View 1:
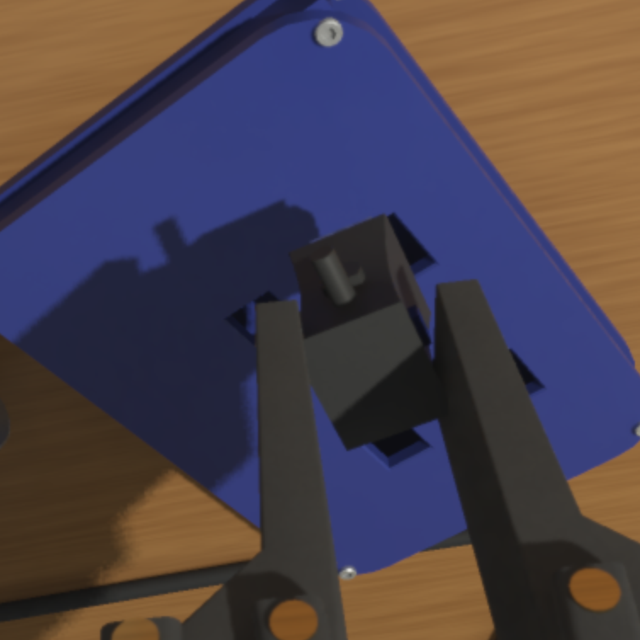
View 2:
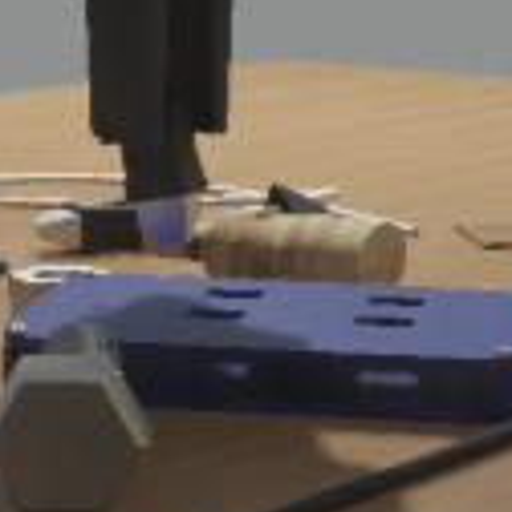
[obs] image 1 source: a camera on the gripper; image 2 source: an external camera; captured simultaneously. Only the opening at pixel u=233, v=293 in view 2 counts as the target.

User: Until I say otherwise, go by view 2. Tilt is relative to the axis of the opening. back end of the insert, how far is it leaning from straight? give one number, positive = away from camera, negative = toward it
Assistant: +4°
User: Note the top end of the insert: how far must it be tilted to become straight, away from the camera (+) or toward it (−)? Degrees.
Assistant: -4°
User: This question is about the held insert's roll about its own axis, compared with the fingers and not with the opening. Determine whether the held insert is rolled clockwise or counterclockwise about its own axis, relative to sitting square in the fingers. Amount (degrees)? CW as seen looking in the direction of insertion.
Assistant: counterclockwise, 20°
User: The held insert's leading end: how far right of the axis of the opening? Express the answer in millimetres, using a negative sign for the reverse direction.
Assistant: -15
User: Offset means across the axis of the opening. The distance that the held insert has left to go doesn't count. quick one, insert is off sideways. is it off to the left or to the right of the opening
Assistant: to the left
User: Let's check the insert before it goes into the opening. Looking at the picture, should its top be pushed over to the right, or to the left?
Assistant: Right
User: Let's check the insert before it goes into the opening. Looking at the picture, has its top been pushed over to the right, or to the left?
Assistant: Left
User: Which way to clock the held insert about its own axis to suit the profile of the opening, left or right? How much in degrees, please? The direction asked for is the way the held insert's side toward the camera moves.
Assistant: right, 12°
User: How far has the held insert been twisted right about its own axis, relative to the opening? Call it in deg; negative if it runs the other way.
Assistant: -12
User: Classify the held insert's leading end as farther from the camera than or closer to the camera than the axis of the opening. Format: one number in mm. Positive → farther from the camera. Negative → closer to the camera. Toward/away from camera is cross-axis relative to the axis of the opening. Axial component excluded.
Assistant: 4
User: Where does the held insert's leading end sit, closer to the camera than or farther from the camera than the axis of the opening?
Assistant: farther
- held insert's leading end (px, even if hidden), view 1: (355, 244)
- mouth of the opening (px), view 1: (390, 255)
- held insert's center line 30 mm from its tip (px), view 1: (368, 345)
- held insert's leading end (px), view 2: (176, 243)
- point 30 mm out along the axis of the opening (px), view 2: (234, 183)
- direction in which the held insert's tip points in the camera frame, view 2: [0.18, 0.98, 0.12]
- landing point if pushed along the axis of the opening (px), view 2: (175, 290)
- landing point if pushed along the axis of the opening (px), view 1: (344, 197)
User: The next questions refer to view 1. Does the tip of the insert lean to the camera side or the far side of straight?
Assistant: It leans to the far side, by 11°.
